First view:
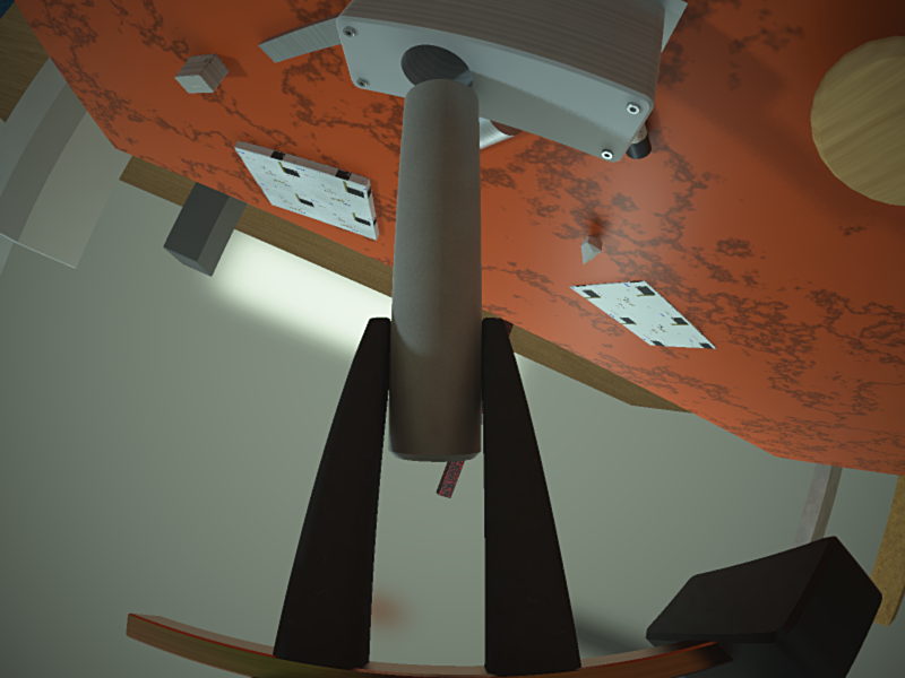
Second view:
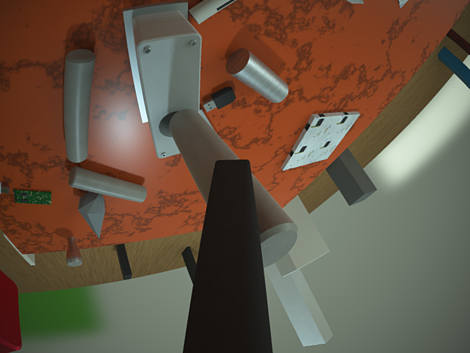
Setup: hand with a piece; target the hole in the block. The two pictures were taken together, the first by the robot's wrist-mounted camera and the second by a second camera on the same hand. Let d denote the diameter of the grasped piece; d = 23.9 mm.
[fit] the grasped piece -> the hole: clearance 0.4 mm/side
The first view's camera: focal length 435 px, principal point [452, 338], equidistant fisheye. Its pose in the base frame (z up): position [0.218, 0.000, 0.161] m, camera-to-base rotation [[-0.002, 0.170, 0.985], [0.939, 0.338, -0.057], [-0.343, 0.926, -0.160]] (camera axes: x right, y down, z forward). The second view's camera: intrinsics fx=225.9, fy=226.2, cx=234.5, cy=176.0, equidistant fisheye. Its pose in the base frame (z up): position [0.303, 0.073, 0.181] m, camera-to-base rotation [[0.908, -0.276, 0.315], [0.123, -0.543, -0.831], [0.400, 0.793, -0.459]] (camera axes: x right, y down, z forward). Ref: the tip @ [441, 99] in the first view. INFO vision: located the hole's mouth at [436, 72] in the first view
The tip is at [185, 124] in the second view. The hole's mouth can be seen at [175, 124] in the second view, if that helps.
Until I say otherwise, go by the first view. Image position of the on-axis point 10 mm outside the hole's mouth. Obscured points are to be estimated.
[424, 93]
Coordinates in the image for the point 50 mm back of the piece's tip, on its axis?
[438, 237]
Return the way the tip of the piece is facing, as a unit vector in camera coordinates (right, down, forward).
[0.01, -0.99, 0.16]
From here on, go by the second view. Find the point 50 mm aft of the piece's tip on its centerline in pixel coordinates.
[210, 161]
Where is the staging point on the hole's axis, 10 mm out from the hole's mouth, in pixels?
[179, 134]
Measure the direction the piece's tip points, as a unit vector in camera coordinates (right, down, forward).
[-0.43, -0.56, 0.71]
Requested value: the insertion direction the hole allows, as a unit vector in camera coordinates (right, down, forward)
[-0.40, -0.79, 0.46]
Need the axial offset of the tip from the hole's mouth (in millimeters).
5.8 mm
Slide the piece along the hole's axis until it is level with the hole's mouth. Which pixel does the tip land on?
[183, 118]
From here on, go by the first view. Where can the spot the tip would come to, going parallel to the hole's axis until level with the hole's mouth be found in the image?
[448, 87]
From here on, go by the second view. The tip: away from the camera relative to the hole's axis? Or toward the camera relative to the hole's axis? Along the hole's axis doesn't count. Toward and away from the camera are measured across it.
Toward
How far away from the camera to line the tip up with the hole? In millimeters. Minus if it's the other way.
2.6
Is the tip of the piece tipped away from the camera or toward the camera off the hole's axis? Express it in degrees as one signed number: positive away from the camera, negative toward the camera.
19
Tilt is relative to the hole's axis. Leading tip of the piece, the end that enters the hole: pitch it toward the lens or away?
Toward the lens
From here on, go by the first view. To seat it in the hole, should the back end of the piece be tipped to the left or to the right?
left
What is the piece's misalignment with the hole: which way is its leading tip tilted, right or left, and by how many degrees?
Left, 19 degrees
